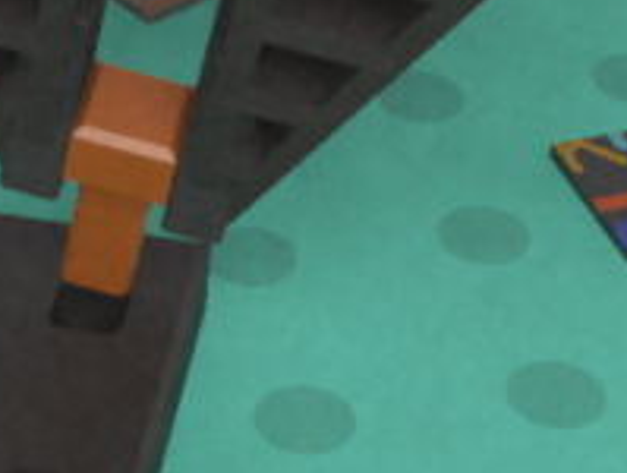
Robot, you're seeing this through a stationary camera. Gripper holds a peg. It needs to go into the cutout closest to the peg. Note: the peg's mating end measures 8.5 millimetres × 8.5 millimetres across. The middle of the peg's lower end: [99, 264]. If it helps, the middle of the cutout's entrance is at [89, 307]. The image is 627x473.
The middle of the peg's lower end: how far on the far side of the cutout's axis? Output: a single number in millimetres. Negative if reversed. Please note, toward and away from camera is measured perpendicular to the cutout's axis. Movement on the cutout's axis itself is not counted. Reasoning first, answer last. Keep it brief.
Lower end at [99, 264], cutout at [89, 307]
Gap along the axis ≈ 3.5 mm
Pushed straight in, it lands at [99, 286]
Its miss has a component of 20.7 px farther from the camera
Scale that way ≈ 5.31 px/mm
Offset = 20.7 / 5.31 = 3.9 mm
So: 3.9
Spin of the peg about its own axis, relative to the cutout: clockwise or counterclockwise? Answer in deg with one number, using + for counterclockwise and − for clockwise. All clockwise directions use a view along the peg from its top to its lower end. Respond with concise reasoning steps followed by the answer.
Across its lower end, its midline runs from [65, 254] to [133, 273]
Matched to the cutout, that would run from [65, 254] to [133, 273]
So it's rolled about 0°
So: 0
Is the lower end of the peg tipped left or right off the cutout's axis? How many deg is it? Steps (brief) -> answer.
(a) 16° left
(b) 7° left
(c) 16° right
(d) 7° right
Lower end at [99, 264]
20 mm back along its center line: [125, 152]
If it were straight, that would be at [103, 126]
The difference has a component of 22.2 px right
At about 8.79 px/mm, that's 22.2 / 8.79 = 2.5 mm
Its top leans asin(2.5 / 20) = 7° that way, so its lower end points left
So: b
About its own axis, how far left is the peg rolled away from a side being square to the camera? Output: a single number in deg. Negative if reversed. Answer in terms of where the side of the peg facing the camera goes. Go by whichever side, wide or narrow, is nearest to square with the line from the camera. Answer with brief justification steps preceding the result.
Across its lower end, its midline runs from [65, 254] to [133, 273]
Square to the camera, that would run from [65, 256] to [134, 272]
So it's rolled about 3° left
So: 3
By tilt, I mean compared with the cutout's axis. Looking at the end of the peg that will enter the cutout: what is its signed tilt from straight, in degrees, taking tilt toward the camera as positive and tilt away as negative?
-12°
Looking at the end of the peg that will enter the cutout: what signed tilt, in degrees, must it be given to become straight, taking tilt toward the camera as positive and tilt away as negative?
12°
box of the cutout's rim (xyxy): [45, 278, 133, 336]
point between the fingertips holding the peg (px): [120, 177]
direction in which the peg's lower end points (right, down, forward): [-0.13, 0.52, 0.85]
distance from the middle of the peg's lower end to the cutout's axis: 4.0 mm
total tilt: 14°
